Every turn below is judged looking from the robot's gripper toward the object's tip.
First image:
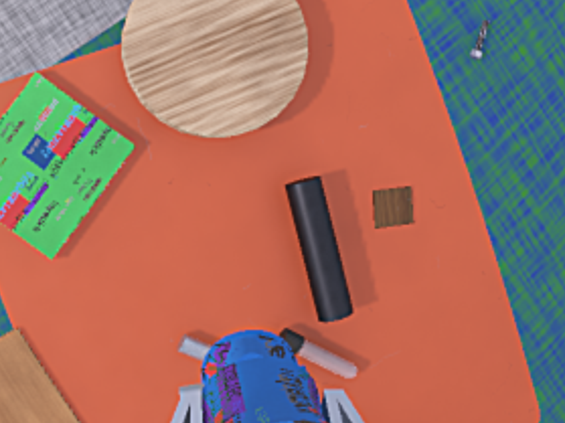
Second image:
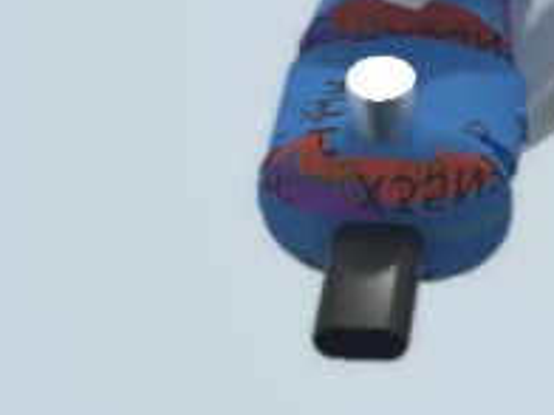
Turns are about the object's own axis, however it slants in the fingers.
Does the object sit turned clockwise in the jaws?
no
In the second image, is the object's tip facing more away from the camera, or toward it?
toward
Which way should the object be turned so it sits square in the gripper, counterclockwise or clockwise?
clockwise
